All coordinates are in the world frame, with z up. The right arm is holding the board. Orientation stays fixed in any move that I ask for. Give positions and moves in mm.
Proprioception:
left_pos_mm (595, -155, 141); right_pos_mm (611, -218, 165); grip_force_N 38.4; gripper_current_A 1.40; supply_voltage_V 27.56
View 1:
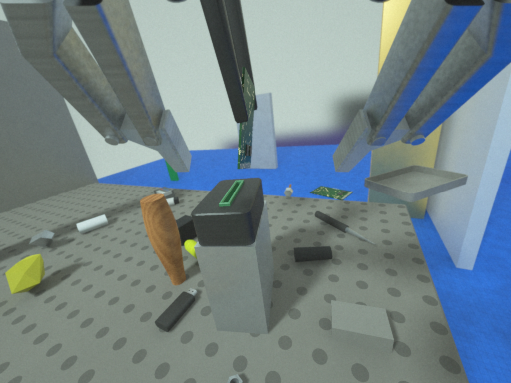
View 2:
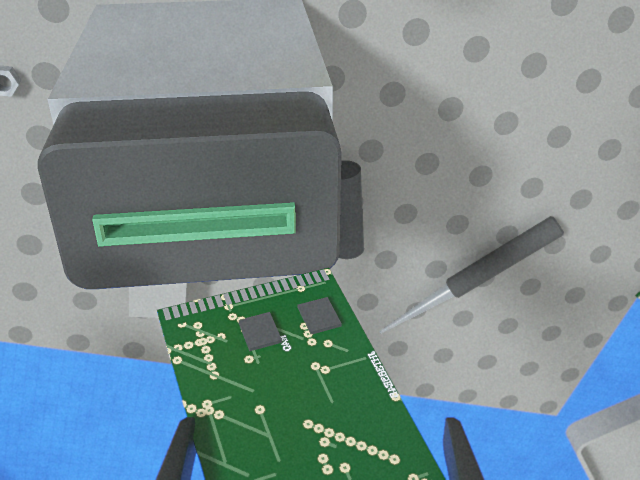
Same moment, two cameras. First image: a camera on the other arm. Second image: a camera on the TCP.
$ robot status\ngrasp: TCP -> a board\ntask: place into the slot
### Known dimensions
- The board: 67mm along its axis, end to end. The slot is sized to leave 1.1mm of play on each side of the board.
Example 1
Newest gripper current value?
1.40 A

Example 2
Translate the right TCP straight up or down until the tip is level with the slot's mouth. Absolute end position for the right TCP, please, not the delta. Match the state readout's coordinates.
(611, -218, 151)

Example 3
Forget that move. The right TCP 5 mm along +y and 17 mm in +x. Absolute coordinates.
(628, -213, 165)
